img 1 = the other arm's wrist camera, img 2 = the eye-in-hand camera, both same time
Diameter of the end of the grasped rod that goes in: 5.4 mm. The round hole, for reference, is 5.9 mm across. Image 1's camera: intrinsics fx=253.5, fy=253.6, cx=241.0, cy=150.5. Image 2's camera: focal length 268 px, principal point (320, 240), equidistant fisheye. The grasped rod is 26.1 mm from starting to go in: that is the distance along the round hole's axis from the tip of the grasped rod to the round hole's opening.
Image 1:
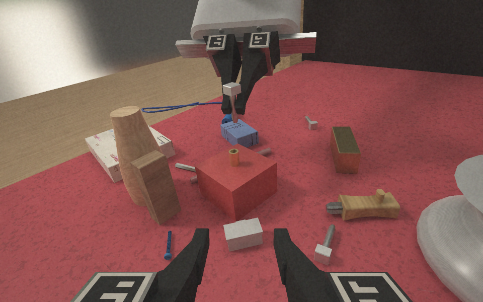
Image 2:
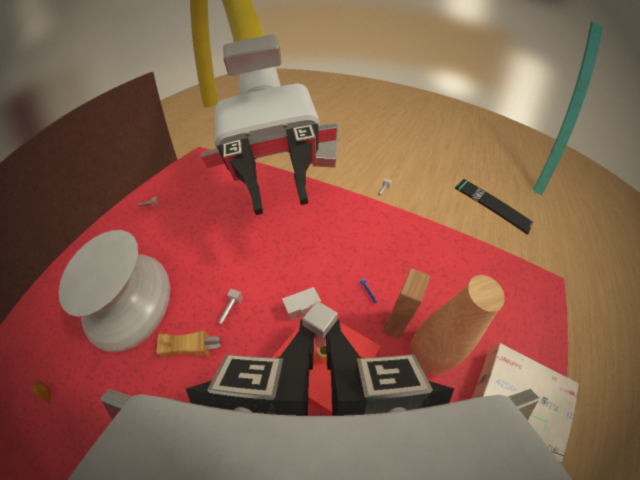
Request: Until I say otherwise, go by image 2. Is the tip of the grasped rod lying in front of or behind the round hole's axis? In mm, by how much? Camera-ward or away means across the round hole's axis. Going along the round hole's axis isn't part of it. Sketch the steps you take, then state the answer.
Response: Image 2: tip at (319, 344), round hole at (324, 350)
Image 1: tip at (235, 122), round hole at (233, 151)
Let g be the gap along the axis, d the offset away from image 2's camera, and s the offset to the right in image 2
s ≈ -2.7 mm
In image 2 it looks 2.8 mm out along the axis: 0.34 g + 0.94 d + 0.02 s = 2.8
In image 1 it looks 24.9 mm out along the axis: 0.85 g - 0.49 d + 0.17 s = 24.9
Solving: g = 26.1 mm, d = -6.4 mm
Final answer: In front, 6.4 mm
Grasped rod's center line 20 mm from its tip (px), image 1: (233, 100)
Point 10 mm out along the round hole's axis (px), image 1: (232, 141)
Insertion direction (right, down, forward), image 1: [0.08, 0.85, 0.52]
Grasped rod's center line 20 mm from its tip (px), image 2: (319, 328)
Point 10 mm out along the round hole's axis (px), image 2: (324, 344)
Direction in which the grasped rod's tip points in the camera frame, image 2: [0.00, 0.68, 0.73]
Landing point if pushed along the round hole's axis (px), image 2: (319, 359)
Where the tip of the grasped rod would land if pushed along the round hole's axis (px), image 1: (238, 147)
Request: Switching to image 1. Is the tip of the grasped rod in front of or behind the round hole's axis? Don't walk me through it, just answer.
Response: Behind
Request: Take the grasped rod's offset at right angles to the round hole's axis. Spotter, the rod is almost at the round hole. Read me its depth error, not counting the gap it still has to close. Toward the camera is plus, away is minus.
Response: -5.0 mm
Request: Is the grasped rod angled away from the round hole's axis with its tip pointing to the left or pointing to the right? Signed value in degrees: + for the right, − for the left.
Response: 0
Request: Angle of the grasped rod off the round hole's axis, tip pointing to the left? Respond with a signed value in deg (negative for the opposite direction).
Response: 0
